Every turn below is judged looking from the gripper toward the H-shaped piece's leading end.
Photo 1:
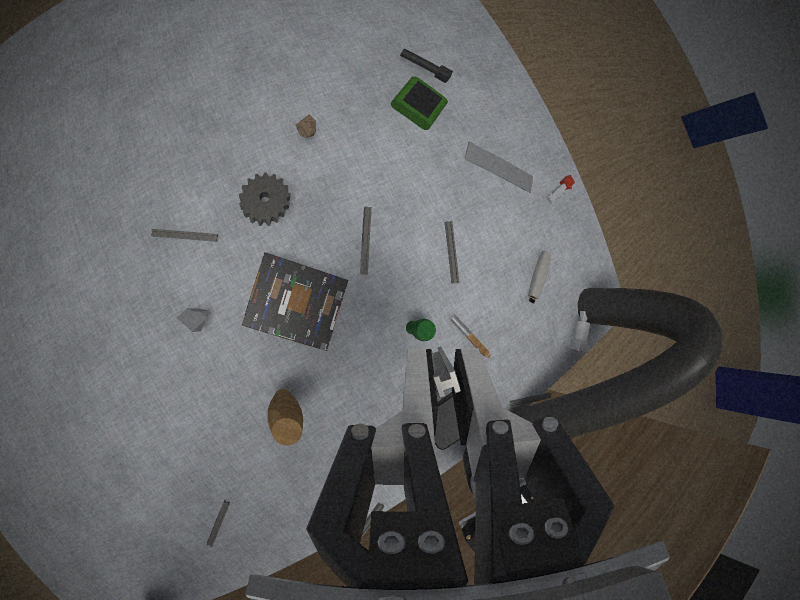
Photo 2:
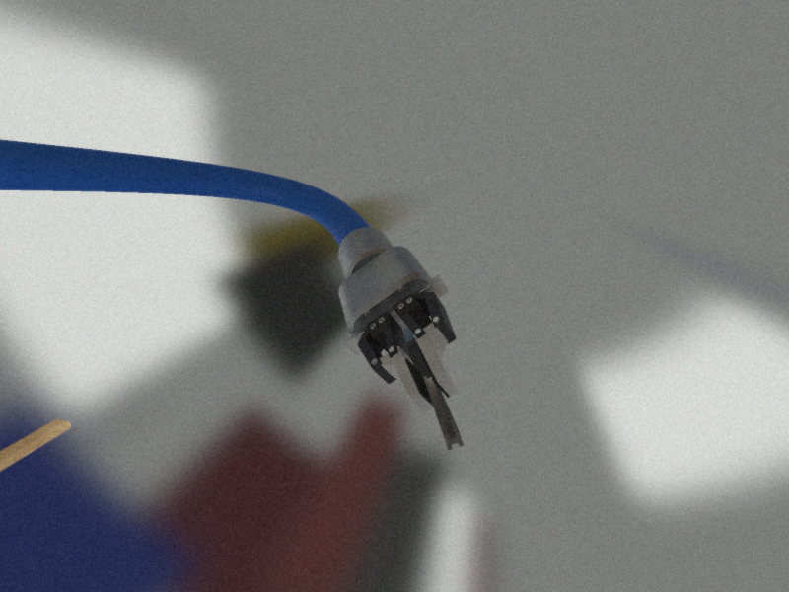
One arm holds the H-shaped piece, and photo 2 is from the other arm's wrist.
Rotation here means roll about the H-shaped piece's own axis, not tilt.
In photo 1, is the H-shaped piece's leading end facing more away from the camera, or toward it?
away
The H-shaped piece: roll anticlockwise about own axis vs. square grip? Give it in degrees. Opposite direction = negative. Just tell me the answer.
17.7
